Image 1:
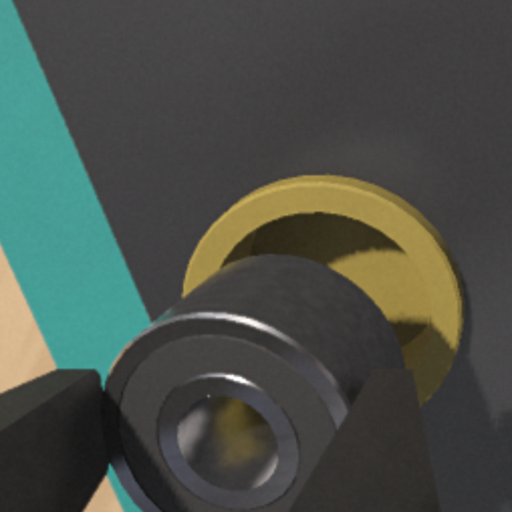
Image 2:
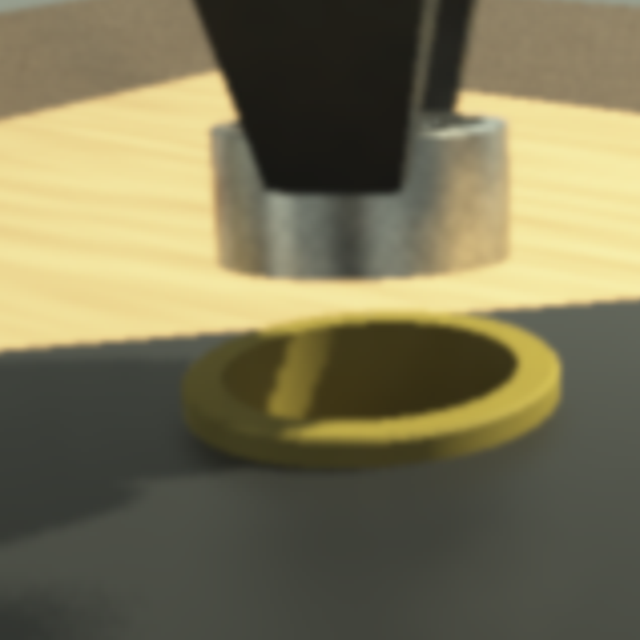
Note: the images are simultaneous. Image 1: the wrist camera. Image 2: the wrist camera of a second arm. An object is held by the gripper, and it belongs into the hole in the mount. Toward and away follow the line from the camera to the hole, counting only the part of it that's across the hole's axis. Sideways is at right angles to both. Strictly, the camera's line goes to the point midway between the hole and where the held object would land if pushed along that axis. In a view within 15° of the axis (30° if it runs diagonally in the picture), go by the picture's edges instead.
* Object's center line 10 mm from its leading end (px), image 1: (240, 428)
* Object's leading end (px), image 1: (289, 367)
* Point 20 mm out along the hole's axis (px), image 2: (358, 155)
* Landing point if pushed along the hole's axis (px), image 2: (372, 366)
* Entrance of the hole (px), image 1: (321, 316)
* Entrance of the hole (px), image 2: (371, 367)
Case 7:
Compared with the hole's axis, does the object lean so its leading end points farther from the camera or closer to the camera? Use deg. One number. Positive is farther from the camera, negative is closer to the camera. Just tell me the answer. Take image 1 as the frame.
-4
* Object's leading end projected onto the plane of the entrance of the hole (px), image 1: (319, 316)
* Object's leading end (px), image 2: (365, 257)
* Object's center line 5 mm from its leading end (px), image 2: (363, 202)
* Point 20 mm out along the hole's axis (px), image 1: (258, 424)
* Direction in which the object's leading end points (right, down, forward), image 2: [0.01, 0.97, 0.23]
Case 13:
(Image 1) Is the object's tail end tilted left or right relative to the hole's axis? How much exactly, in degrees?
Left, 6 deg
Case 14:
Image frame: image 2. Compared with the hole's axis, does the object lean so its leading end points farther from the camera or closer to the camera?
Closer
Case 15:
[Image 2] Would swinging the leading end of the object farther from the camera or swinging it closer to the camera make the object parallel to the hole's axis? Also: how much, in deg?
Farther, 8 deg
